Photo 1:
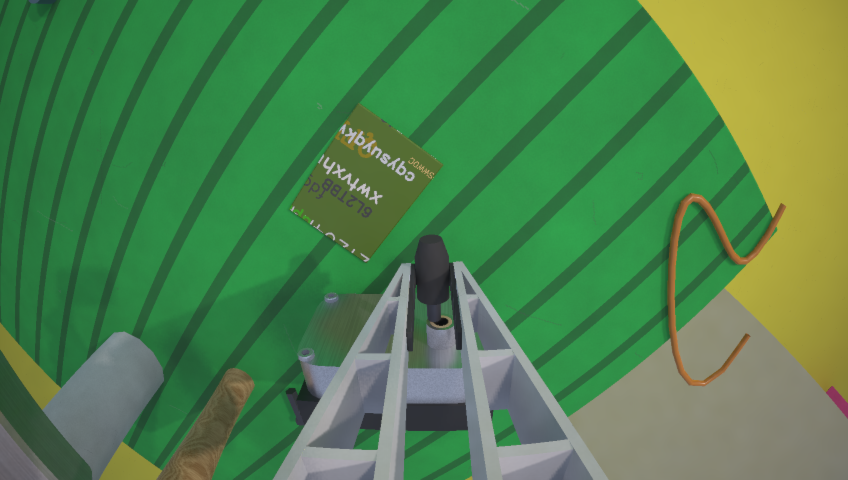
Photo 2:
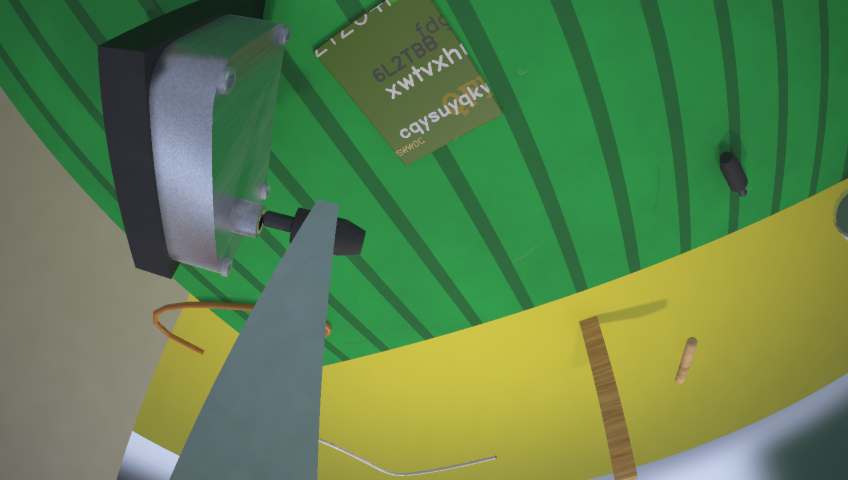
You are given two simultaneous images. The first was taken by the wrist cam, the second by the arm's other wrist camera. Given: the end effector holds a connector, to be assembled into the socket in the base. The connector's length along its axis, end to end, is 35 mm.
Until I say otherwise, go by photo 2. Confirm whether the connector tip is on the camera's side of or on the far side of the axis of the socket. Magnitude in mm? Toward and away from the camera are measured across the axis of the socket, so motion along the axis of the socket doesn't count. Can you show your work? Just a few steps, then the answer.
Photo 2: tip at (264, 217), socket at (260, 221)
Photo 1: tip at (434, 319), socket at (441, 321)
Let g be the gap along the axis, d the offset away from photo 2's camera, and s the offset downward in photo 2
s ≈ -1.7 mm
In photo 2 it looks 0.8 mm out along the axis: 0.98 g + 0.21 d = 0.8
In photo 1 it looks -2.6 mm across the axis (right is positive): 0.7 d + 0.71 s = -2.6
Solving: g = 1.2 mm, d = -2.0 mm
Answer: 2.0 mm to the camera's side
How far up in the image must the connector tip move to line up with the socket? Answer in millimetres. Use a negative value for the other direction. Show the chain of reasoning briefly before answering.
Tip at (264, 217), socket at (260, 221)
Gap along the axis ≈ 1.3 mm
Pushed straight in, it lands at (260, 216)
Its miss has a component of 5.0 px up in the image
Scale that way ≈ 2.95 px/mm
Offset = 5.0 / 2.95 = 1.7 mm
Answer: -1.7
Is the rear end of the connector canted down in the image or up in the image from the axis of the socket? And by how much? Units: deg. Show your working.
Tip at (264, 217)
30 mm back along its center line: (349, 239)
If it were straight, that would be at (349, 239)
The difference has a component of 0.1 px down in the image
At about 2.98 px/mm, that's 0.1 / 2.98 = 0.0 mm
Its rear end leans asin(0.0 / 30) = 0° that way
Answer: 0 degrees
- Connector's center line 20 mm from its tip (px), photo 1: (432, 275)
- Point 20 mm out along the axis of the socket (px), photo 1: (440, 277)
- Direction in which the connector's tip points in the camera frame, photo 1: [0.05, 0.91, 0.40]
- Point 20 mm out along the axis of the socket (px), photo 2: (316, 236)
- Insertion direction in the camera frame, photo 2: [-0.95, -0.24, -0.19]
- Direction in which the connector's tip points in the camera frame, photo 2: [-0.95, -0.24, -0.18]
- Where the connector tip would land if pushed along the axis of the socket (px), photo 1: (434, 322)
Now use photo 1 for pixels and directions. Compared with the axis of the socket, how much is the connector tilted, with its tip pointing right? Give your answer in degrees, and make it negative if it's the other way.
1
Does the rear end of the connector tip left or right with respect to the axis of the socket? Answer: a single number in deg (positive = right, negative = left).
-1
